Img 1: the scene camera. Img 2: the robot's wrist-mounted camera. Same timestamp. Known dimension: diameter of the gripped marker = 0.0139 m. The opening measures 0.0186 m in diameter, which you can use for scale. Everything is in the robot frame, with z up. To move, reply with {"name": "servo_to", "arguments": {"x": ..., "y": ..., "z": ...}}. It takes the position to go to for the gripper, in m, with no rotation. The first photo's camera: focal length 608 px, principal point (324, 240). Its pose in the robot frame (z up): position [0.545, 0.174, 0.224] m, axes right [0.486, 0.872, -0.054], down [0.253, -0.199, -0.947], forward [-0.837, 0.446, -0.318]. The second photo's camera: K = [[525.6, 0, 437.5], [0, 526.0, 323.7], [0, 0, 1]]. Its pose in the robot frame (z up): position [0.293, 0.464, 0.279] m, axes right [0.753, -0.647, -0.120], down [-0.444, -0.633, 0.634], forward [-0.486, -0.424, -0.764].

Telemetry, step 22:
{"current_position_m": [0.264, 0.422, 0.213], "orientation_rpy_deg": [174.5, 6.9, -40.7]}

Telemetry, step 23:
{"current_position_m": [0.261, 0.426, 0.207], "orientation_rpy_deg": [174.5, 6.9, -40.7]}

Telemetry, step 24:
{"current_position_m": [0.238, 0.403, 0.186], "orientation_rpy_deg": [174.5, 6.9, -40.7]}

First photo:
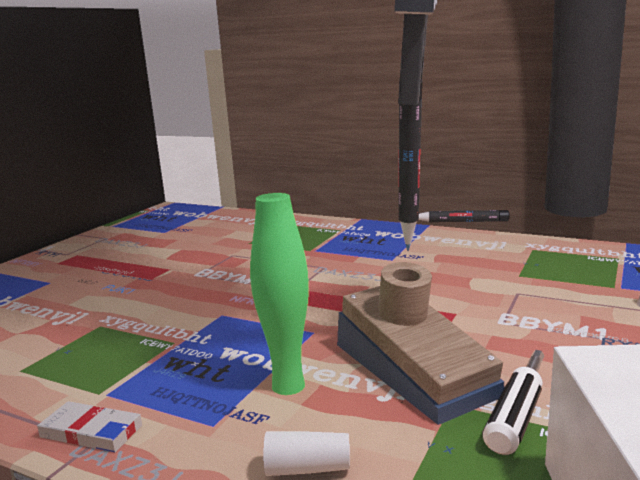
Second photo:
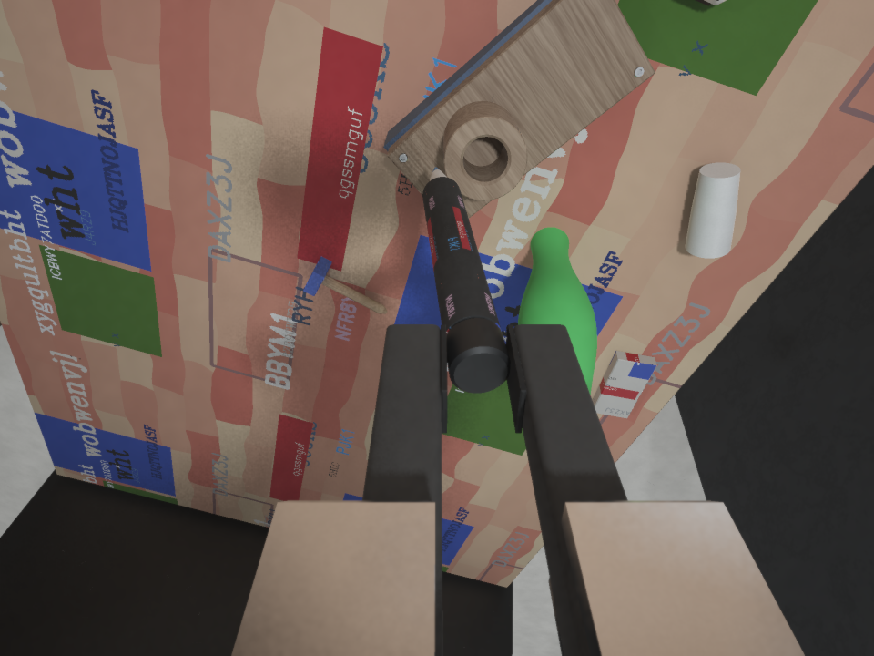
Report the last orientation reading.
[174.5, 6.9, -40.7]
